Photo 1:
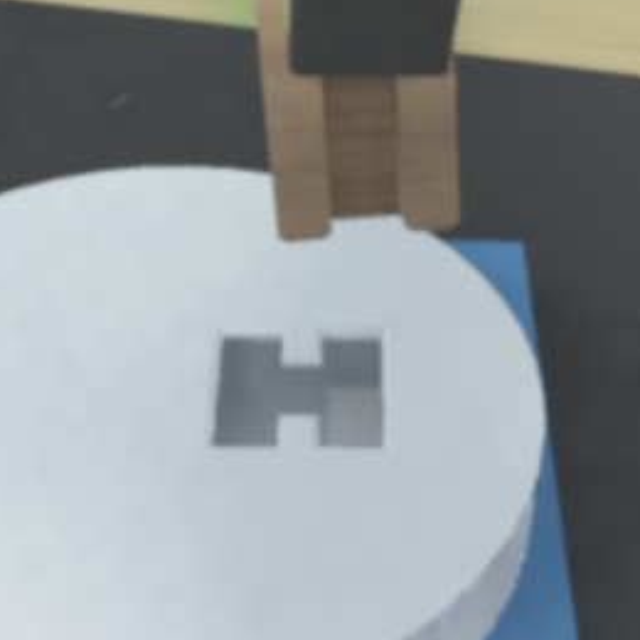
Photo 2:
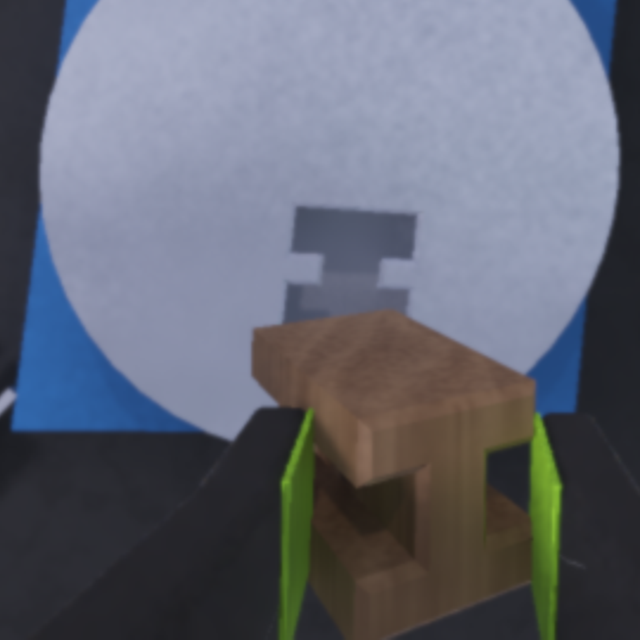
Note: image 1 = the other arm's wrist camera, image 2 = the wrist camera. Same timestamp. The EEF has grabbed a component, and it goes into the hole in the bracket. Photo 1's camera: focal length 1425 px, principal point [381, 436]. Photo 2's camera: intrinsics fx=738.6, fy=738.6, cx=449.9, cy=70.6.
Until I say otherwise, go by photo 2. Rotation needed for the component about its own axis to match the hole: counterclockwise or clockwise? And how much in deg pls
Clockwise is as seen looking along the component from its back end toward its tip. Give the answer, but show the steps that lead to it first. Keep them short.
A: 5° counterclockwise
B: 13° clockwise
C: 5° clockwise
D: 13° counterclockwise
Across its tip, its midline runs from [320, 459] to [322, 323]
Matched to the hole, that would run from [314, 460] to [327, 323]
So it's rolled about 5° counterclockwise
Final answer: C
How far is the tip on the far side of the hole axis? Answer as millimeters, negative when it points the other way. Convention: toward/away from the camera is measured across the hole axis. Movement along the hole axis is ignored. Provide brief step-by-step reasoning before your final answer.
Photo 2: tip at [321, 391], hole at [351, 273]
Photo 1: tip at [361, 210], hole at [300, 384]
Let g be the gap along the axis, d the offset away from photo 2's camera, and s the offset to the right in photo 2
s ≈ -10.4 mm
In photo 2 it looks 15.7 mm out along the axis: 0.26 g + 0.96 d + 0.11 s = 15.7
In photo 1 it looks 24.2 mm out along the axis: 0.73 g + 0.2 d + 0.65 s = 24.2
Solving: g = 40.6 mm, d = 6.5 mm
Final answer: 6.5
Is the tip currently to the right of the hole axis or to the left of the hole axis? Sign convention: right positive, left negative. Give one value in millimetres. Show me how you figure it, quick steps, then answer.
Tip at [321, 391], hole at [351, 273]
Gap along the axis ≈ 40.7 mm
Pushed straight in, it lands at [311, 314]
Its miss has a component of 48.5 px left
Scale that way ≈ 4.68 px/mm
Offset = 48.5 / 4.68 = 10.4 mm
Final answer: -10.4
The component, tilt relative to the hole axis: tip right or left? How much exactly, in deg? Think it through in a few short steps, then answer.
Tip at [321, 391]
30 mm back along its center line: [406, 464]
If it were straight, that would be at [334, 489]
The difference has a component of 76.0 px right
At about 8.12 px/mm, that's 76.0 / 8.12 = 9.4 mm
Its back end leans asin(9.4 / 30) = 18° that way, so its tip points left
Final answer: Left, 18°
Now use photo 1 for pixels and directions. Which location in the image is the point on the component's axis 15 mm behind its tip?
[355, 104]
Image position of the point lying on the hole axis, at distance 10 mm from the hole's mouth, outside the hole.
[299, 338]
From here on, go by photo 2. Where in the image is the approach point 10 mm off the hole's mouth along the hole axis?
[356, 285]
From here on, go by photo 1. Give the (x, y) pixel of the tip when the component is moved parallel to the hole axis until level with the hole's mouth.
[357, 417]
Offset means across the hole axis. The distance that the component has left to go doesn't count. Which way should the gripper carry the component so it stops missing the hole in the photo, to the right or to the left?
It should carry it to the left.
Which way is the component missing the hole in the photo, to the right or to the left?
It's missing it to the right.
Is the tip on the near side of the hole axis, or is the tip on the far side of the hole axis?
Near side
